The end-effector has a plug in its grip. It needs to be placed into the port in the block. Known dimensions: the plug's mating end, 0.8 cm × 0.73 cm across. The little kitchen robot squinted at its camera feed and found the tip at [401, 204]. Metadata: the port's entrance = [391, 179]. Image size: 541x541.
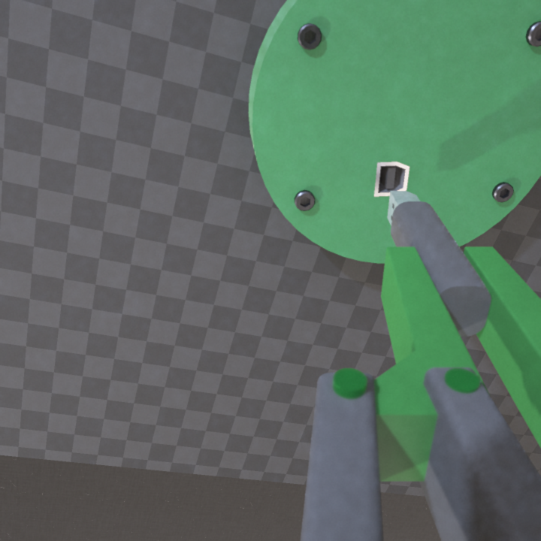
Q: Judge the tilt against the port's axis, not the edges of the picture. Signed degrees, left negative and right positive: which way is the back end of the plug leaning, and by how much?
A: -6.3°
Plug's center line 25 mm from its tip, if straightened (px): [435, 244]
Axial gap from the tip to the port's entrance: 10.4 mm
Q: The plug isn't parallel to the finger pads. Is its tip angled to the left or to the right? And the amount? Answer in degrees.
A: 0.0°
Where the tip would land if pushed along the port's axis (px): [390, 190]
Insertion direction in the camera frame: [-0.11, -0.48, 0.87]
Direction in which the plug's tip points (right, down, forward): [0.00, -0.48, 0.88]
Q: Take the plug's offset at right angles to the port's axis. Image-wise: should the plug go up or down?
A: Up
